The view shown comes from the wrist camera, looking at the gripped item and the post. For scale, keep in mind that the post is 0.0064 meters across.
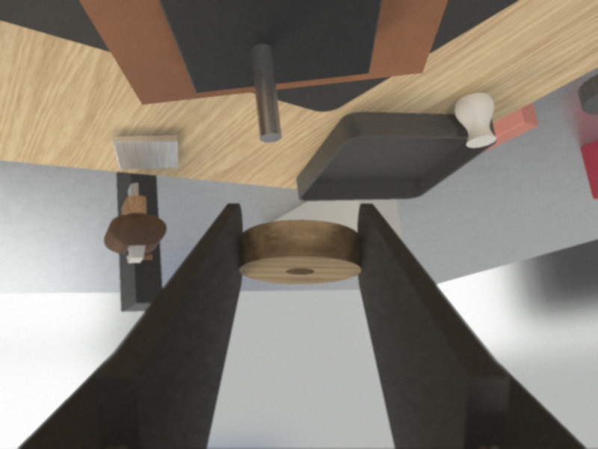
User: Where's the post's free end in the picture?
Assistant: (270, 138)

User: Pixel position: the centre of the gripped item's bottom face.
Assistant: (300, 237)

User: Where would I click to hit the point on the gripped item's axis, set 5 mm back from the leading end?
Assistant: (300, 255)

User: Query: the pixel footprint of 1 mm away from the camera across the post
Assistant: 1.4

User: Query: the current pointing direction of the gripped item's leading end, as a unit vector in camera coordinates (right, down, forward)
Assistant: [0.00, -0.95, 0.30]

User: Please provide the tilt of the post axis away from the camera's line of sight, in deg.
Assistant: 66.2

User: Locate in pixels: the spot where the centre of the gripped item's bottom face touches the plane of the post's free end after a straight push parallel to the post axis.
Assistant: (287, 134)

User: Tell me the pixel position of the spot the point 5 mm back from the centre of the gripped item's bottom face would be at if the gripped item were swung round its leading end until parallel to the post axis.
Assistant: (302, 255)

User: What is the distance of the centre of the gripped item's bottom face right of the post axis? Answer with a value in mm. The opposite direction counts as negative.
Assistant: 5.0

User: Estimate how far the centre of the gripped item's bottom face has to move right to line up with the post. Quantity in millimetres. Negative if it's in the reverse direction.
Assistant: -5.0

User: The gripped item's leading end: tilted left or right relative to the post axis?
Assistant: right

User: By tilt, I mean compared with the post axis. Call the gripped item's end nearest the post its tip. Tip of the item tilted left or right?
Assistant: Right

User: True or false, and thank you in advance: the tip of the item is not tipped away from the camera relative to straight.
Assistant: False

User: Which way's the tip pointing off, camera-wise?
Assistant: Away from the camera.

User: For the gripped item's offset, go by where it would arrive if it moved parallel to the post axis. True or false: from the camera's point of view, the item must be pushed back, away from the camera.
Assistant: True

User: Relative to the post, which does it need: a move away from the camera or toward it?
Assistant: away
